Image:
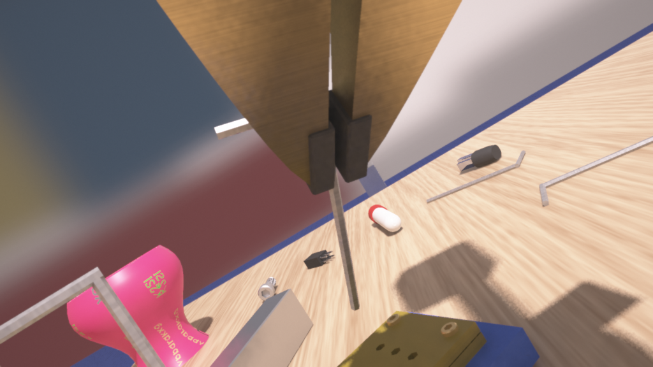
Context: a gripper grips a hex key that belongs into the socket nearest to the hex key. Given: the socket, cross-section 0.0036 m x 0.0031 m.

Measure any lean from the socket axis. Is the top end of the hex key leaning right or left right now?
Right
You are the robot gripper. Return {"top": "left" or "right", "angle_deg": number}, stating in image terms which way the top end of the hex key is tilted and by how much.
{"top": "right", "angle_deg": 15}
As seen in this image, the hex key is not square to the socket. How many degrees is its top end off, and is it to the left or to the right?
15 degrees, to the right
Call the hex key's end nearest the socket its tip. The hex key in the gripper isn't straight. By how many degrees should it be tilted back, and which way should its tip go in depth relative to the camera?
30°, tip toward the camera
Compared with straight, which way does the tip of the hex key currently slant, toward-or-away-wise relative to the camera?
Away from the camera
